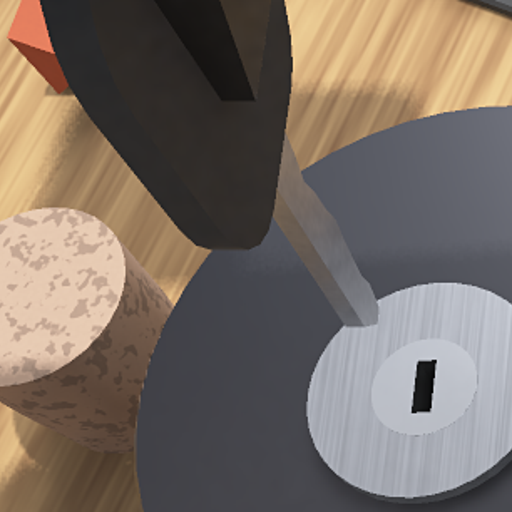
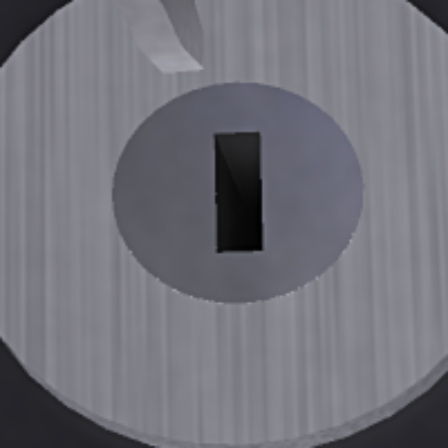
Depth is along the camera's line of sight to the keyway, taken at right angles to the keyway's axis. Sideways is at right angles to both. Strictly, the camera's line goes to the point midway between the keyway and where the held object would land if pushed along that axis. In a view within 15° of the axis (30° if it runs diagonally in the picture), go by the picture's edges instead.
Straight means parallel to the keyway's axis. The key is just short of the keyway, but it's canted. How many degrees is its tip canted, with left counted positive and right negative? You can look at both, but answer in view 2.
-5°
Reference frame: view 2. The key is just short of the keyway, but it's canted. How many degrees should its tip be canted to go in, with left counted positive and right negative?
+5°
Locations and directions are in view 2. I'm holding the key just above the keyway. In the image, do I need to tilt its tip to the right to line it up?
No
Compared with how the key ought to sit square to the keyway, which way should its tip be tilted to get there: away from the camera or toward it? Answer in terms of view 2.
Away from the camera
